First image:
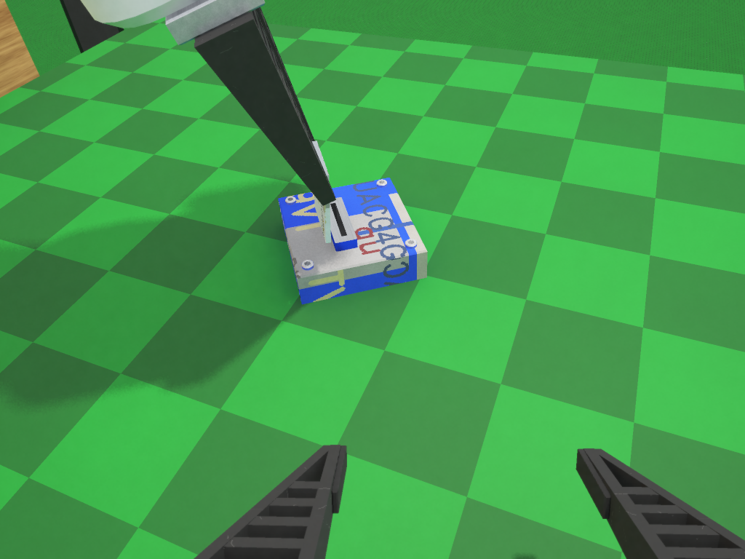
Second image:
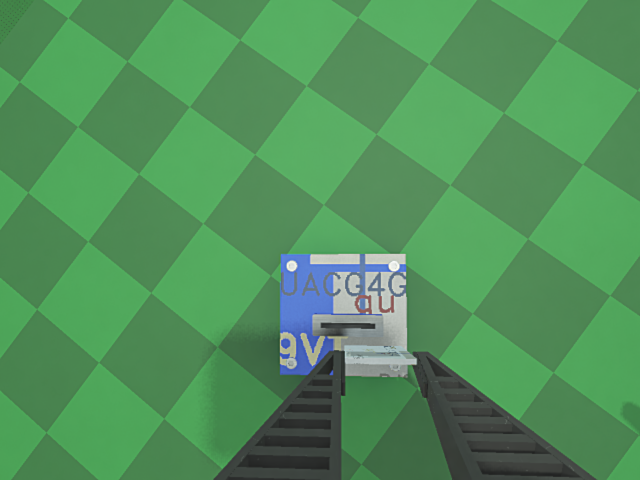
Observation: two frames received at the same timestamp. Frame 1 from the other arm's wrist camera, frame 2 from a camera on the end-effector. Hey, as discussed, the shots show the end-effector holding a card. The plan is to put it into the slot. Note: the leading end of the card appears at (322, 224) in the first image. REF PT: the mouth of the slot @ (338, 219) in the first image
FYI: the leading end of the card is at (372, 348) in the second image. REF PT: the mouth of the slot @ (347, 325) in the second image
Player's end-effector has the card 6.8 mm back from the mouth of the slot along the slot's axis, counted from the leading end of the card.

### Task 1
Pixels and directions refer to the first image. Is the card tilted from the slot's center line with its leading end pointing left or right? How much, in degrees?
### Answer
Left, 4°
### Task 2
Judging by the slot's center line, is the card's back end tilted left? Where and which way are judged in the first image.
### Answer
No
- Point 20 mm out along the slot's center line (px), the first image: (334, 180)
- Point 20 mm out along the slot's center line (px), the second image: (347, 333)
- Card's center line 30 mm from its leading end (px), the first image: (320, 162)
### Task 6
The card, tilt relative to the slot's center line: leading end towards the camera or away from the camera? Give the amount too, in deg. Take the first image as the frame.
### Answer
Away, 1°
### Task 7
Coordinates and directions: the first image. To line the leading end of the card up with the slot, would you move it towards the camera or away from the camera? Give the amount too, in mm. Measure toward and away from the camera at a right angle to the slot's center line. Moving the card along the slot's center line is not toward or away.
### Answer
Away, 12 mm
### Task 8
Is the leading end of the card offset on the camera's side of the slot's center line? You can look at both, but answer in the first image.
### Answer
Yes
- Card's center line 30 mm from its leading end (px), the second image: (380, 360)
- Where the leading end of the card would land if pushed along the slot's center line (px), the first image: (324, 237)
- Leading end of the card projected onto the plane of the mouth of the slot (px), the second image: (371, 345)
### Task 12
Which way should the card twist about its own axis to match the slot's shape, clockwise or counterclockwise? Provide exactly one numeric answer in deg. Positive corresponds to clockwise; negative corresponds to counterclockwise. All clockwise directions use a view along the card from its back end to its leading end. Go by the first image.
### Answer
0
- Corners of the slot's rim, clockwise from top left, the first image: (330, 203), (335, 202), (347, 235), (341, 236)
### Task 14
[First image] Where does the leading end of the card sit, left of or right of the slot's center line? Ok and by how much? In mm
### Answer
Left, 7 mm
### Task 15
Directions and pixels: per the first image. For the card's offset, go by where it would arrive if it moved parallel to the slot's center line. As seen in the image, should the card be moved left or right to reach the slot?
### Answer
Right
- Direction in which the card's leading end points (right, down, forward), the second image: [0.05, 0.15, 0.99]
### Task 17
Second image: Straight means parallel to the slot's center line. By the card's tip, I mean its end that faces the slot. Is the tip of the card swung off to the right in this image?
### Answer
No.
